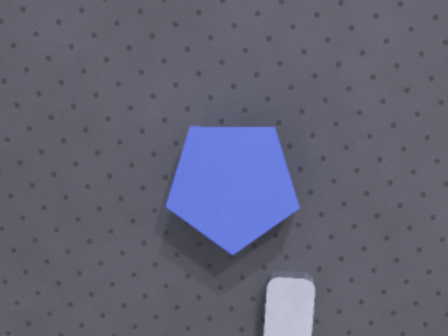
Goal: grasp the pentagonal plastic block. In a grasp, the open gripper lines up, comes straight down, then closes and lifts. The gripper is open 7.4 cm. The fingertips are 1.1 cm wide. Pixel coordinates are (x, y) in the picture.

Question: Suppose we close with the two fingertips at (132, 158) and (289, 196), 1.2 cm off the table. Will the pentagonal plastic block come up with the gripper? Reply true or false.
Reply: false
